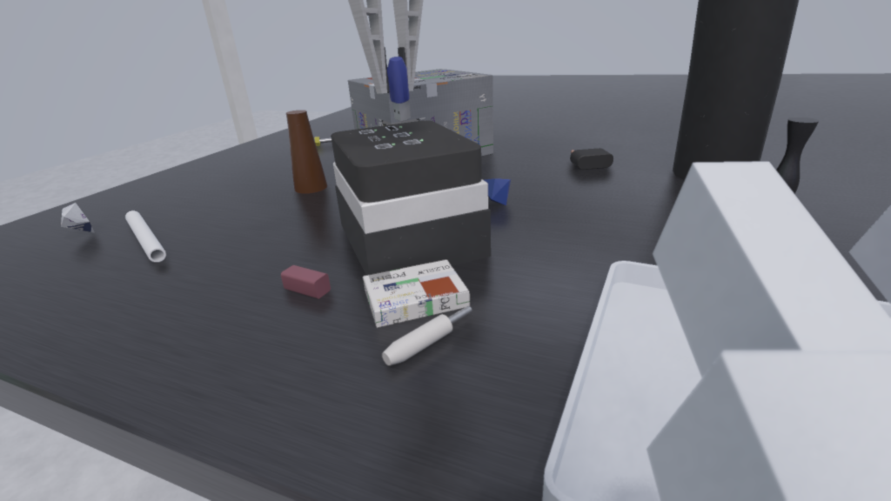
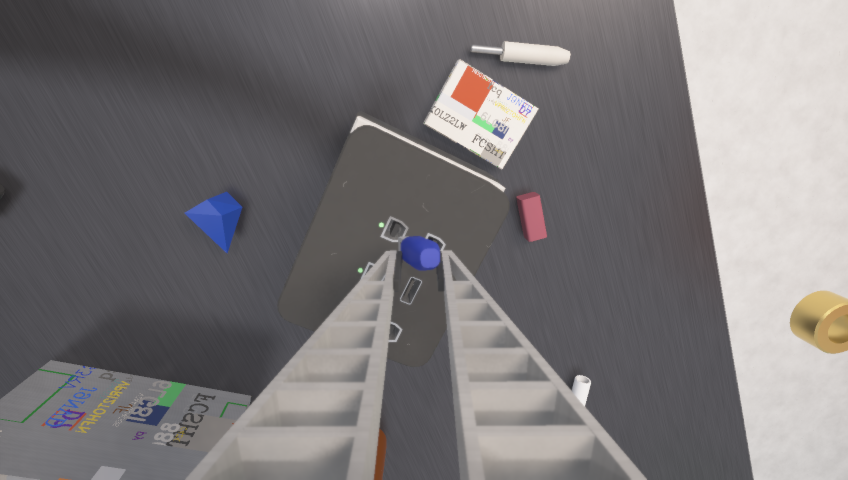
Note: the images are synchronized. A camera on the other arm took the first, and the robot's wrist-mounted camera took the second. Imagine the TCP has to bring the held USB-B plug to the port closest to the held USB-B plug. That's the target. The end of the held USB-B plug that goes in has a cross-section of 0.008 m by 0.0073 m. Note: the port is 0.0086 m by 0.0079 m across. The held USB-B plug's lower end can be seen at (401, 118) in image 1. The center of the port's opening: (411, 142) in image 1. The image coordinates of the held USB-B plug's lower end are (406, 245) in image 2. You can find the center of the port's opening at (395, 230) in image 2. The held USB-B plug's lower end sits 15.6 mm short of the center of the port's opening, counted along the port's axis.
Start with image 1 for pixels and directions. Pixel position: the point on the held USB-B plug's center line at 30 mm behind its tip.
(396, 69)

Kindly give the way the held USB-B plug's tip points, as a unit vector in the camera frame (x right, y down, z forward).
[0.03, 0.74, 0.67]

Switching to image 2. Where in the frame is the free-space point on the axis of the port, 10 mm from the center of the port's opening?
(395, 237)

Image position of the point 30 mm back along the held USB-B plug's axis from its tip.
(425, 255)

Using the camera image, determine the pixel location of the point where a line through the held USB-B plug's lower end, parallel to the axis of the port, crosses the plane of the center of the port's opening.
(405, 235)

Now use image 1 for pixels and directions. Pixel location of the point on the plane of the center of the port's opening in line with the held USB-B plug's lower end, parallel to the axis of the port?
(404, 143)

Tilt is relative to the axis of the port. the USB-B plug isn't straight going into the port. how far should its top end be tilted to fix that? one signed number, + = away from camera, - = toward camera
+15°

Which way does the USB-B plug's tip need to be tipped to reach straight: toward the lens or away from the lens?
Toward the lens, by 15°.

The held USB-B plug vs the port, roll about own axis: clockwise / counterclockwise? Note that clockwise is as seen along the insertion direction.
counterclockwise

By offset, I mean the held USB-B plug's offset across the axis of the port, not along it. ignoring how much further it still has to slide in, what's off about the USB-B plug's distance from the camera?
it's too close

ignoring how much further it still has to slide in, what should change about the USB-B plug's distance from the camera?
make it farther
